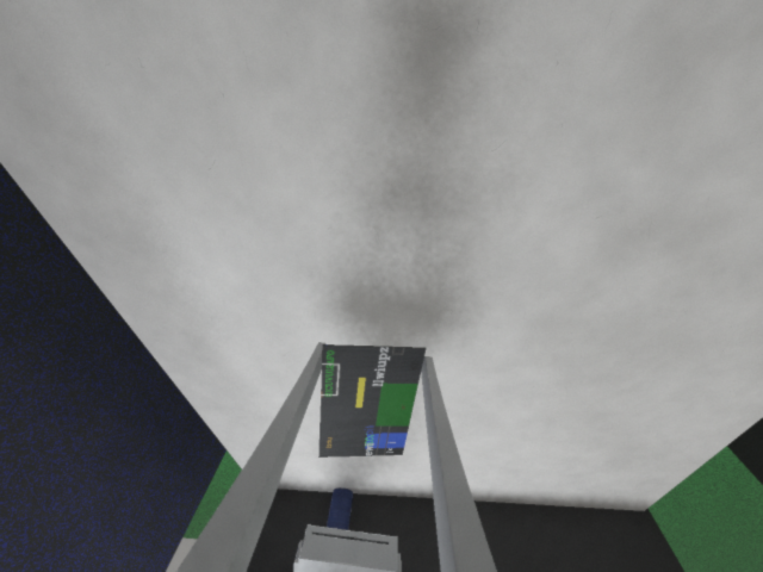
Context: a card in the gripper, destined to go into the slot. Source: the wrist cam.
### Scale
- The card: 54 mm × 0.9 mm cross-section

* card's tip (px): (361, 455)
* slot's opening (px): (350, 538)
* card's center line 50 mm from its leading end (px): (369, 398)
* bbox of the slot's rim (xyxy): [313, 531, 387, 544]
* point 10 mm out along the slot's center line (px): (351, 530)
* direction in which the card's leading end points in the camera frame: [-0.12, 0.91, 0.40]
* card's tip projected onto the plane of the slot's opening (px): (353, 517)

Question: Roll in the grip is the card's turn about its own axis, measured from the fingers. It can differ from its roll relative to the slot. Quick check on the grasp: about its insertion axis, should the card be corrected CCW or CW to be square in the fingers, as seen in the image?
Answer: CW

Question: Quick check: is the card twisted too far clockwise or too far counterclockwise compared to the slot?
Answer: counterclockwise

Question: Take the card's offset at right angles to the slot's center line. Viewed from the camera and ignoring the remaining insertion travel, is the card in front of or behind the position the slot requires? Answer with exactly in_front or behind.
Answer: behind
